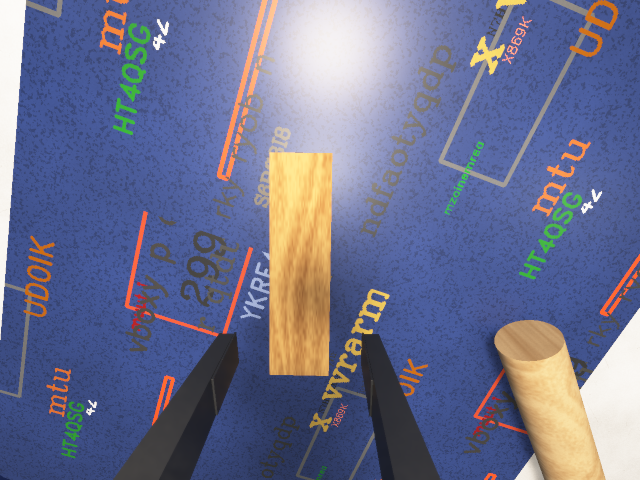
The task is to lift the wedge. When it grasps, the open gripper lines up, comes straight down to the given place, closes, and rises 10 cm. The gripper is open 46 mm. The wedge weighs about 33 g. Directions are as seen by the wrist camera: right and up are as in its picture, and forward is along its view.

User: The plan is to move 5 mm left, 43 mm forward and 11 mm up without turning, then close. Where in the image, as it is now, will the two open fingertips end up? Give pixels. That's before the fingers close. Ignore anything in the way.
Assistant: (250, 297) and (340, 298)

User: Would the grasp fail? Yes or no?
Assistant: Yes
